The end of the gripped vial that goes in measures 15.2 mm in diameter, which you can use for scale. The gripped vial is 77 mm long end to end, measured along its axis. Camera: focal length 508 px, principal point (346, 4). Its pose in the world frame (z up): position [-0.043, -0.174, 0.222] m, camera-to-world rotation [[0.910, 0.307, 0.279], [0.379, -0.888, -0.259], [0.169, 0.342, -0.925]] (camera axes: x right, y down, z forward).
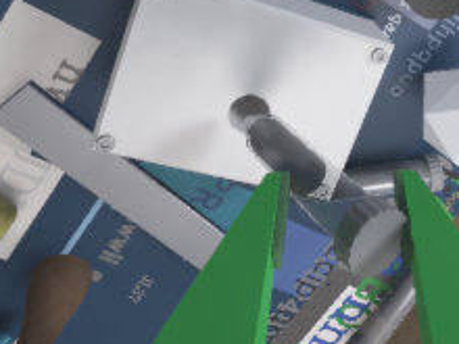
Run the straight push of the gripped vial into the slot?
Not yet. Swing the gripped vial's tail end 23 degrees left, pivoting on its tip. Shift the gripped vial 3.9 mm to the far side. Then push it straight in.
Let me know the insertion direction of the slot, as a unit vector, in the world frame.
[0.00, -0.10, -1.00]
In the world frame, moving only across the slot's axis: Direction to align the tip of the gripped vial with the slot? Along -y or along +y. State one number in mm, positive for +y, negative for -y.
-3.6
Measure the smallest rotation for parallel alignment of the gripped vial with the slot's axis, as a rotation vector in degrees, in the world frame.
[8, -22, 2]
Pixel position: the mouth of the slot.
(248, 114)
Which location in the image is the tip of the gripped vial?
(249, 119)
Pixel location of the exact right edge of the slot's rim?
(269, 112)
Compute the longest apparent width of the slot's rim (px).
42 px
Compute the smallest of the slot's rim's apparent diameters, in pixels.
37 px
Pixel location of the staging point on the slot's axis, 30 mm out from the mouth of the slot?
(250, 155)
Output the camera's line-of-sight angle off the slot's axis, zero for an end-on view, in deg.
27 degrees
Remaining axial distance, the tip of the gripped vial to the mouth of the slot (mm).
11.3 mm
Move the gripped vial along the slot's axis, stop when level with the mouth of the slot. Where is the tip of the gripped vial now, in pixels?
(248, 105)
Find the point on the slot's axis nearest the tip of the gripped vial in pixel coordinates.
(249, 128)
